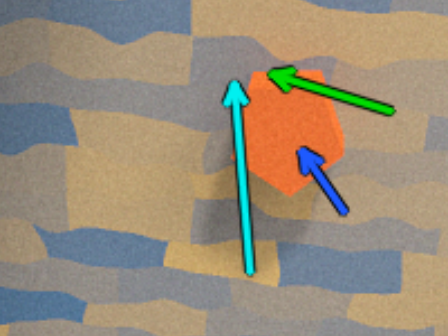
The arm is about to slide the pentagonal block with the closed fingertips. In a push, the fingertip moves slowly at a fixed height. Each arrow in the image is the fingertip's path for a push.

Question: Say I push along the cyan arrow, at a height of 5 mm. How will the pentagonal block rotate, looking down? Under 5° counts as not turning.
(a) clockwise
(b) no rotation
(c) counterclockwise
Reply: a
